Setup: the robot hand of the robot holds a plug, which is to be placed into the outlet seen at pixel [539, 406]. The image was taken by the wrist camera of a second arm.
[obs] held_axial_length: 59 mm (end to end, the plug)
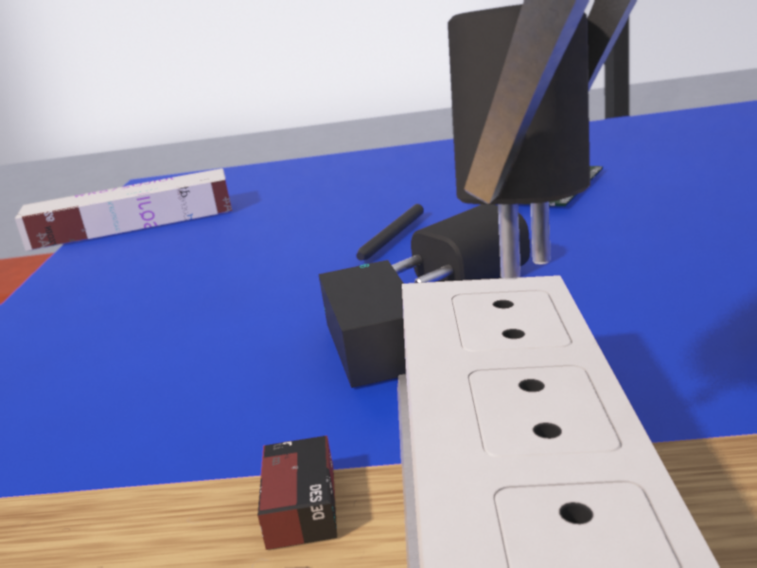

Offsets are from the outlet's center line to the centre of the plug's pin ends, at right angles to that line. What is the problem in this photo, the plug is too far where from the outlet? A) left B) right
A
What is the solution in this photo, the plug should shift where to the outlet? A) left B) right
B
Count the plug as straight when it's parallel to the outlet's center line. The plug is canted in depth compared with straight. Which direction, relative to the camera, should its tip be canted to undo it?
Away from the camera
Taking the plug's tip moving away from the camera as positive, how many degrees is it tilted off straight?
-11°
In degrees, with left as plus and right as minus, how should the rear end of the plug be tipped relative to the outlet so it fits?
-3°
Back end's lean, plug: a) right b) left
b
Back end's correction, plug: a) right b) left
a
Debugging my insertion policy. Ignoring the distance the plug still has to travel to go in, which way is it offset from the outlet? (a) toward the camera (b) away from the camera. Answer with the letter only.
b
